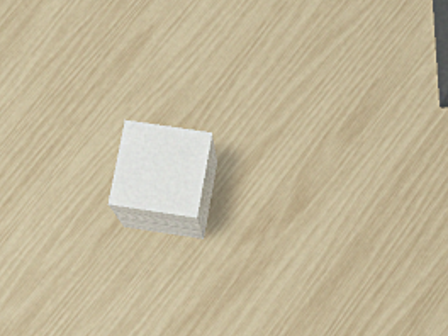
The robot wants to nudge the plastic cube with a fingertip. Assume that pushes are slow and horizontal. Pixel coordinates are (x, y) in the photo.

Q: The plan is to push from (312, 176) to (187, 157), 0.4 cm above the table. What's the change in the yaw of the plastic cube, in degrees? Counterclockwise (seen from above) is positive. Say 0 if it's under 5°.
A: 34
